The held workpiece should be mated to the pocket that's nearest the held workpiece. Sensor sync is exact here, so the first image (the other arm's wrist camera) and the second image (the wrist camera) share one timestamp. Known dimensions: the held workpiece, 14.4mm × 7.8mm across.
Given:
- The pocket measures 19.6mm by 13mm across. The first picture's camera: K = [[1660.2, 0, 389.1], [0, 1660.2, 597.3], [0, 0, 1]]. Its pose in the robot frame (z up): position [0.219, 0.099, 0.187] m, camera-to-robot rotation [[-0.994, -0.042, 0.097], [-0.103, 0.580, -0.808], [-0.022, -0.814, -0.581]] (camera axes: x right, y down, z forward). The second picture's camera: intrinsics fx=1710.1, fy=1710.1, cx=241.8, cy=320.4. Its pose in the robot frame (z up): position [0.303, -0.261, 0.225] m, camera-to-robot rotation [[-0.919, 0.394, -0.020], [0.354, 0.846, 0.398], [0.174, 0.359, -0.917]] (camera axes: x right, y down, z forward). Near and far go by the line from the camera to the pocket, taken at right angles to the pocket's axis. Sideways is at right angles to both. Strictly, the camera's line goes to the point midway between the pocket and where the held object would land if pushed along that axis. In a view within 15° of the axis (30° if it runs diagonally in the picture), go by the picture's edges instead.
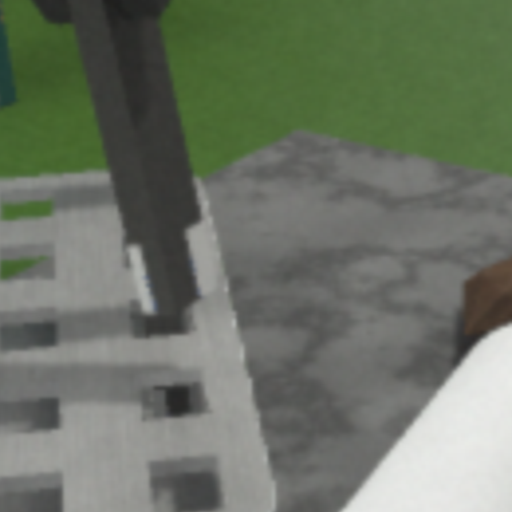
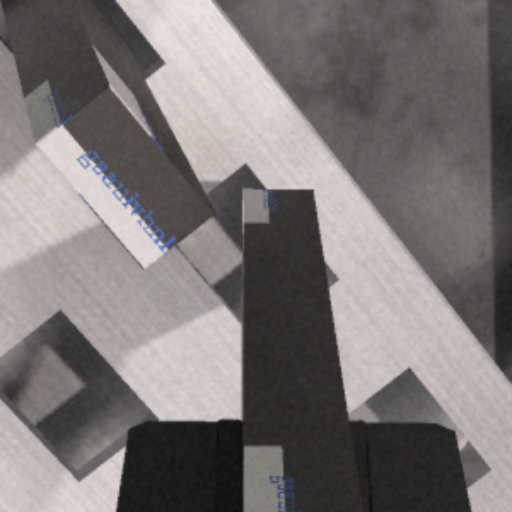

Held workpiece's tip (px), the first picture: x=181, y=300
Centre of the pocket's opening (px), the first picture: x=173, y=393
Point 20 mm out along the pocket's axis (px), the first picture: x=162, y=300
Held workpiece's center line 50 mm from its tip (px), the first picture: x=119, y=36
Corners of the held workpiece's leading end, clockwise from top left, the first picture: x=143, y=314, x=185, y=287, x=218, y=287, x=176, y=315
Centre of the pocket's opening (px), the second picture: x=251, y=255
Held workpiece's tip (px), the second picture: x=277, y=251
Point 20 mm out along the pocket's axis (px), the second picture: x=283, y=313
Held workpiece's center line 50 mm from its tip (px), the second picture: x=289, y=426
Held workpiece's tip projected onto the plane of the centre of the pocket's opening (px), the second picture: x=249, y=205
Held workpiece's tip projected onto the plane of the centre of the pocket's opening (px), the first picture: x=189, y=379
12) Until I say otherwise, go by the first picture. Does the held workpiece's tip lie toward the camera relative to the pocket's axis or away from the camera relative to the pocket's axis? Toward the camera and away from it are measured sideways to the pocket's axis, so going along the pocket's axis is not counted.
Away
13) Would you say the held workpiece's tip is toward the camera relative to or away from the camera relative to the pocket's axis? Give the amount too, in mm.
Away, 5 mm
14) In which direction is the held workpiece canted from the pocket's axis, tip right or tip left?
Right
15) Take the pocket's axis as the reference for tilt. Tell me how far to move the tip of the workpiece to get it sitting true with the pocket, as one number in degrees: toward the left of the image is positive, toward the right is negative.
7°
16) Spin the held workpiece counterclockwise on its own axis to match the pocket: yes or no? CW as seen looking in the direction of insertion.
Yes
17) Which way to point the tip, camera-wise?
Away from the camera.
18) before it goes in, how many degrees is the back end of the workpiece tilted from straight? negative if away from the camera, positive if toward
-7°
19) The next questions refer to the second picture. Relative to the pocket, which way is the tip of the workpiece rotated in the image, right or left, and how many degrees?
Right, 8 degrees
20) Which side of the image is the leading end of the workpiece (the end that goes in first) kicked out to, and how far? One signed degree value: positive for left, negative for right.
-8°
